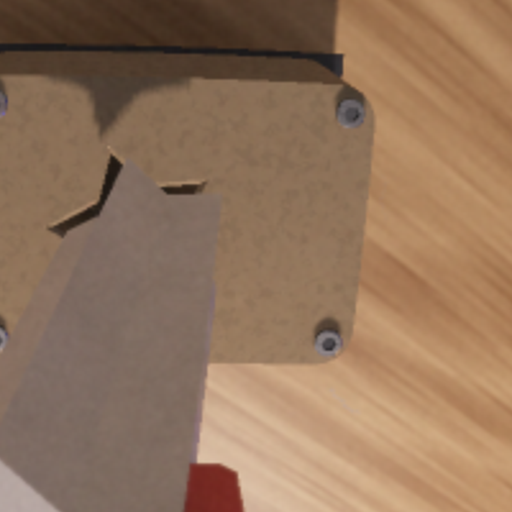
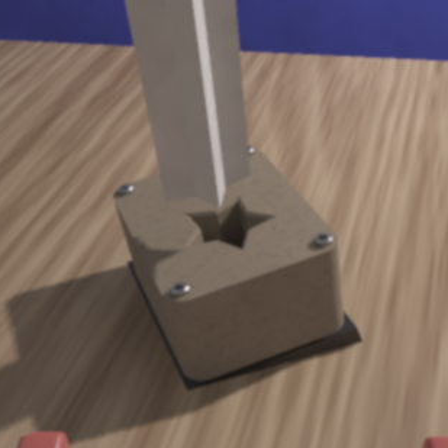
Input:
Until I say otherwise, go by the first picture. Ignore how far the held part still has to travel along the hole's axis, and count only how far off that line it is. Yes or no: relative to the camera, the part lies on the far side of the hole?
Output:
No
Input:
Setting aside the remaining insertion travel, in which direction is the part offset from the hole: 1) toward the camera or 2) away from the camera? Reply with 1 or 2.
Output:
1
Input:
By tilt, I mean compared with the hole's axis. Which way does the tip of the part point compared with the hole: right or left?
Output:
Right
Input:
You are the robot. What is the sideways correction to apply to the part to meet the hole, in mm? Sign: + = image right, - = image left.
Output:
-2.9 mm
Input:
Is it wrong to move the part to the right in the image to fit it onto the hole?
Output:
Yes
